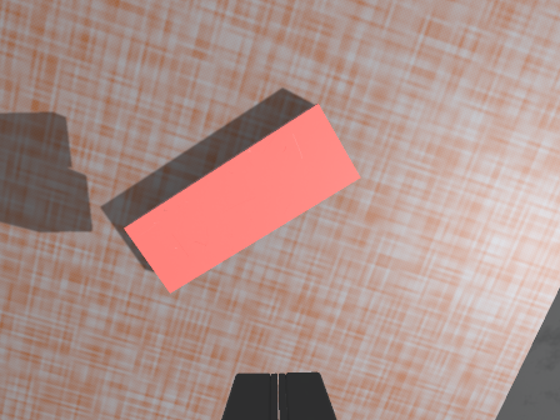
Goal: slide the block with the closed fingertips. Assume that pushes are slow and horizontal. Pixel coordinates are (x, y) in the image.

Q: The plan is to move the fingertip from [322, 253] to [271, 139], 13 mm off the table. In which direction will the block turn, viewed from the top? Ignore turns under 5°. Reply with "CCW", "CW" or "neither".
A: CCW
